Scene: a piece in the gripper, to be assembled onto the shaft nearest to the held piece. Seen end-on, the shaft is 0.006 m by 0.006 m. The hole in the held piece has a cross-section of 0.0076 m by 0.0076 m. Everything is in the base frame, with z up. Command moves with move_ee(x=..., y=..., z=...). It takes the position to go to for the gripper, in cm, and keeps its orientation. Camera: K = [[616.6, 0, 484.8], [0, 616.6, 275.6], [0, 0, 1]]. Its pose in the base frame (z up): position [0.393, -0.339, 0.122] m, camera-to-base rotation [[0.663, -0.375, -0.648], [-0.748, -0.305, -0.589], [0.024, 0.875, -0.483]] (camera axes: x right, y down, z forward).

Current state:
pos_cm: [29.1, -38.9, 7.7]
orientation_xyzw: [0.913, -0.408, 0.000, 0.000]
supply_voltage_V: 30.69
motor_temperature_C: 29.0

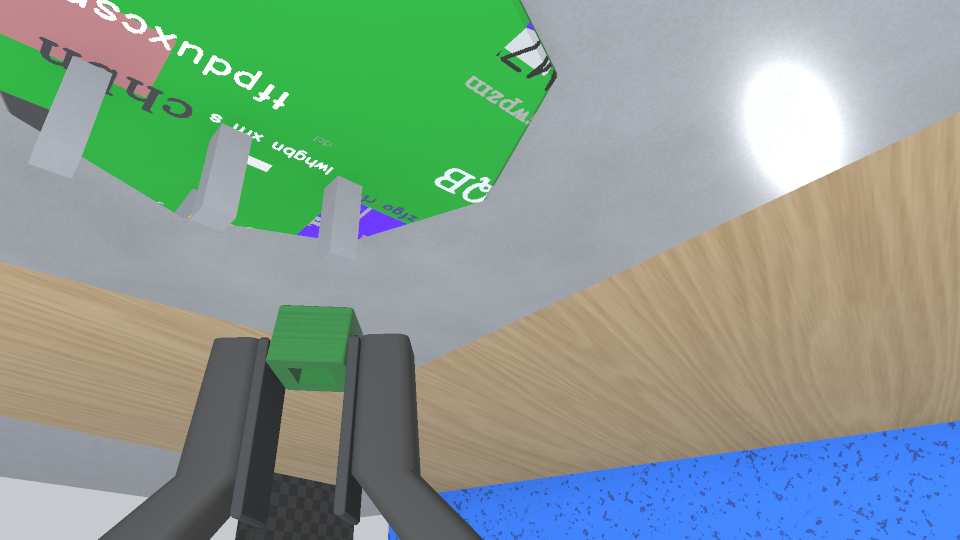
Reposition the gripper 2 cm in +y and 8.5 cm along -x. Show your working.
Now at [29.1, -38.9, 7.7]
Move by [-8.5, 2.0, 0.0]
x: 29.1 - 8.5 = 20.6
y: -38.9 + 2.0 = -36.9
z: 7.7 + 0.0 = 7.7
=> move_ee(x=20.6, y=-36.9, z=7.7)
